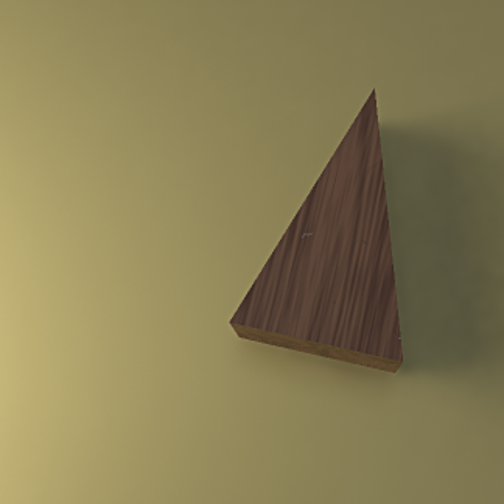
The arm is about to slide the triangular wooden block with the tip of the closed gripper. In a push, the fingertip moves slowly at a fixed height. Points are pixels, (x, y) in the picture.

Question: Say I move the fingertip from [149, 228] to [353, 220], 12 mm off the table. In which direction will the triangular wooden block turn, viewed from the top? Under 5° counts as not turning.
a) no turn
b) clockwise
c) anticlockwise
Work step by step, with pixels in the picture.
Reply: In the picture, it goes mostly right.
The center of mass is at [335, 264].
The push's line passes above the center of mass.
Pushing right, above the center of mass, turns it clockwise.
Answer: b
